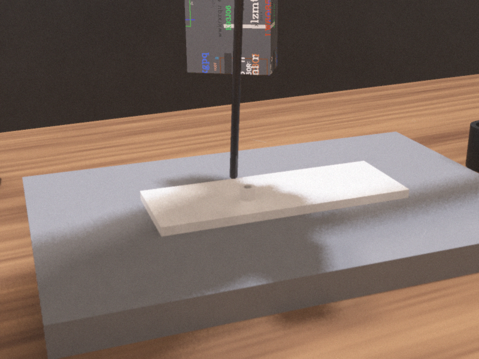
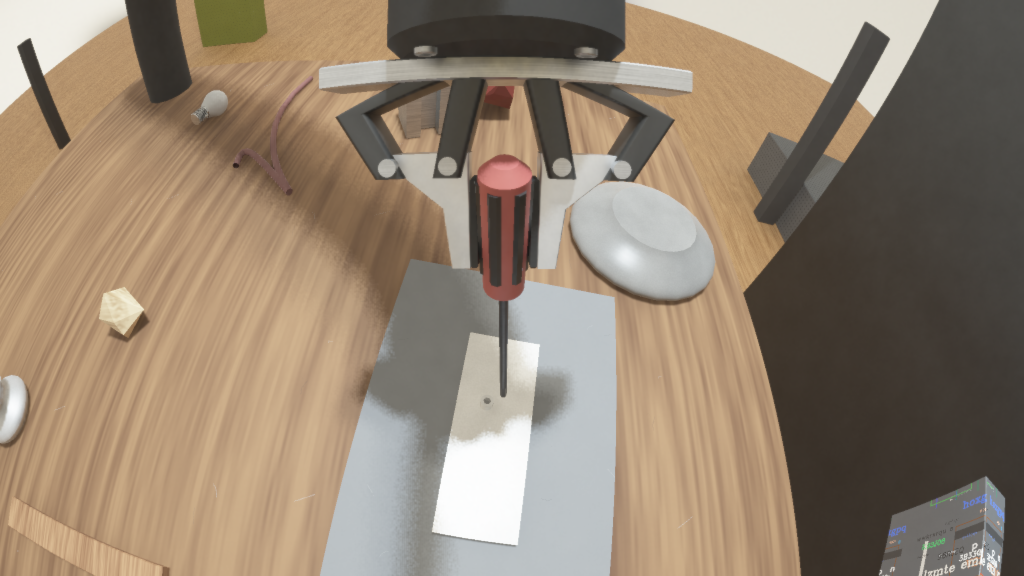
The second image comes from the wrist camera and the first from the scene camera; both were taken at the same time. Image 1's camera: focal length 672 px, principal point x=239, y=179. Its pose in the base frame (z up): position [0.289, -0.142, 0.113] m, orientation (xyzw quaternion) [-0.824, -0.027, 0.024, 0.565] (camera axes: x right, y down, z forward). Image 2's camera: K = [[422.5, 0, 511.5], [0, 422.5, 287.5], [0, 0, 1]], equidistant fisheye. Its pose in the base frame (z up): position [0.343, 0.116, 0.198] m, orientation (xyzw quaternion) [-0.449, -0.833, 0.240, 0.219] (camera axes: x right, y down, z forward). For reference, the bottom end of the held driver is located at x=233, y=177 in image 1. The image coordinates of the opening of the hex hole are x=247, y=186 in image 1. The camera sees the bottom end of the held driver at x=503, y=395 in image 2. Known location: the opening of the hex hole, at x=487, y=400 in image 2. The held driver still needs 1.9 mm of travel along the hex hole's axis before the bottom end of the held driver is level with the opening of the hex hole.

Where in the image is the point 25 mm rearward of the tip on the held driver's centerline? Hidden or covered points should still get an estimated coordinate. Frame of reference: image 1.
x=235, y=117
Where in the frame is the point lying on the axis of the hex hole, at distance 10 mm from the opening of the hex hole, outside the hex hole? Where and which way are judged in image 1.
x=247, y=162
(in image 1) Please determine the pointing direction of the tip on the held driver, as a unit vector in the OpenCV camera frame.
[-0.03, 0.88, 0.47]
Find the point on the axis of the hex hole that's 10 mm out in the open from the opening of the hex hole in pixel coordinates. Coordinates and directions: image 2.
x=489, y=392
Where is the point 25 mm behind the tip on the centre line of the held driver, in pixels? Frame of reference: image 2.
x=503, y=370
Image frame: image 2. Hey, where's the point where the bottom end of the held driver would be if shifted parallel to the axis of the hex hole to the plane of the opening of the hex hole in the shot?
x=502, y=396
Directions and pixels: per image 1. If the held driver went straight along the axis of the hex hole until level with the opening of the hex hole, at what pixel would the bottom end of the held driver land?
x=233, y=182
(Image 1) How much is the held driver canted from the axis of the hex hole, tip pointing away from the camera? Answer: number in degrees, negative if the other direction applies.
7
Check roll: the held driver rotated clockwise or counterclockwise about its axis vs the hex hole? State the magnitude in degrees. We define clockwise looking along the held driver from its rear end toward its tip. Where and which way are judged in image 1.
Unclear from this view: somewhere between 18° clockwise and 17° counterclockwise. I'd look again from closer, or from another side.
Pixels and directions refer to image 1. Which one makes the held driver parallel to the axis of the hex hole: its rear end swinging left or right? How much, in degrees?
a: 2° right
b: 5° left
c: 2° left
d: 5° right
c
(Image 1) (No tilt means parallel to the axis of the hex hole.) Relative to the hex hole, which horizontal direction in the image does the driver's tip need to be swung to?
Right
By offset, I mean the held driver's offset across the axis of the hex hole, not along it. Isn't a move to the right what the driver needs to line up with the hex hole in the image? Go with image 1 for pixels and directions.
Yes
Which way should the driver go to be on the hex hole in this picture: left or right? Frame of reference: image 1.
right
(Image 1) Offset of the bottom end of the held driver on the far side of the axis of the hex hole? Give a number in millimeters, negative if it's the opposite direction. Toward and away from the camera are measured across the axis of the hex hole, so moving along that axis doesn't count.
5.2
